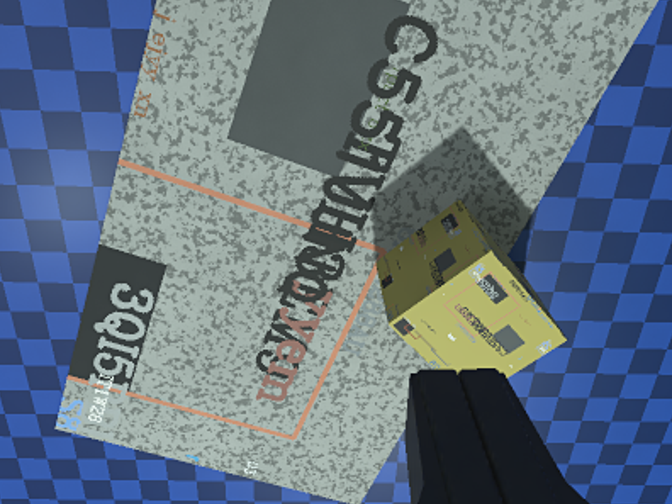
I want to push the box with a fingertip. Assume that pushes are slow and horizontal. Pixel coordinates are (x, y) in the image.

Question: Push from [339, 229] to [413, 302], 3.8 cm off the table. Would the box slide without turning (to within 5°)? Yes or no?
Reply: No
